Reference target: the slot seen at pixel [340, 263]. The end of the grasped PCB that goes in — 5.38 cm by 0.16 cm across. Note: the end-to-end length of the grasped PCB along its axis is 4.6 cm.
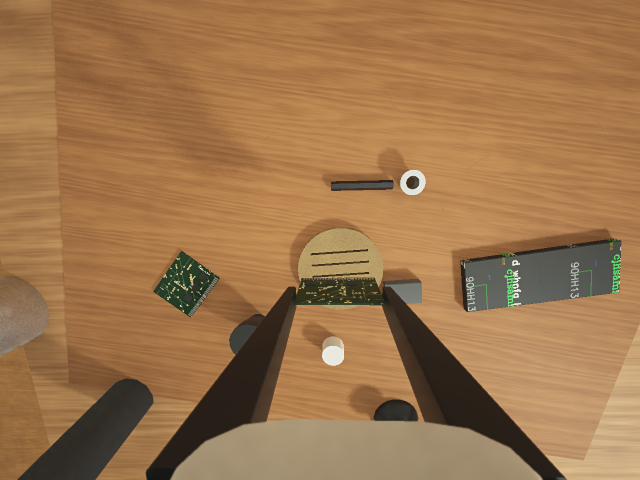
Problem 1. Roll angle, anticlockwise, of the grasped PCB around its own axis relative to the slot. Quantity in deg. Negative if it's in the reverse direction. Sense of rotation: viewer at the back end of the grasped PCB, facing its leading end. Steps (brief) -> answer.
Across its leading end, its midline runs from [302, 278] to [373, 278]
Matched to the slot, that would run from [302, 281] to [373, 276]
So it's rolled about 4° clockwise
Answer: -4
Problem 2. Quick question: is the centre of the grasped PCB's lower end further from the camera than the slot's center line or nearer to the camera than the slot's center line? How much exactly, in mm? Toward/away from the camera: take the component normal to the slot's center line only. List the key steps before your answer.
Leading end at [337, 278], slot at [340, 263]
Gap along the axis ≈ 63.3 mm
Pushed straight in, it lands at [336, 255]
Its miss has a component of 8.0 px nearer to the camera
Scale that way ≈ 1.02 px/mm
Offset = 8.0 / 1.02 = 7.8 mm
Answer: Nearer, 7.8 mm
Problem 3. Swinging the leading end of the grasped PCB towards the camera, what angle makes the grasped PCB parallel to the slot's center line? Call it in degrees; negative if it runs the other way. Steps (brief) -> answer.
If it were straight, the grasped PCB would be seen about 20° from end-on
It's seen about 19° from end-on
Its back end leans 20 - 19 = 1° nearer to the camera, so its leading end points further from the camera
Answer: 1
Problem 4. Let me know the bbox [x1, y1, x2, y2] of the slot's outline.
[311, 260, 368, 266]
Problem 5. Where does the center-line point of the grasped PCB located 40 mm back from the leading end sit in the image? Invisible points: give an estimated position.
[339, 300]
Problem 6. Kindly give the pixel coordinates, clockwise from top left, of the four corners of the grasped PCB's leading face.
[302, 277], [373, 277], [373, 279], [302, 279]
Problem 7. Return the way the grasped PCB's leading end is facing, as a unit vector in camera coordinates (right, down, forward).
[0.04, -0.21, 0.98]
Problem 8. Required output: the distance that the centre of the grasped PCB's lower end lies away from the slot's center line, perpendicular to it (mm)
8.4 mm
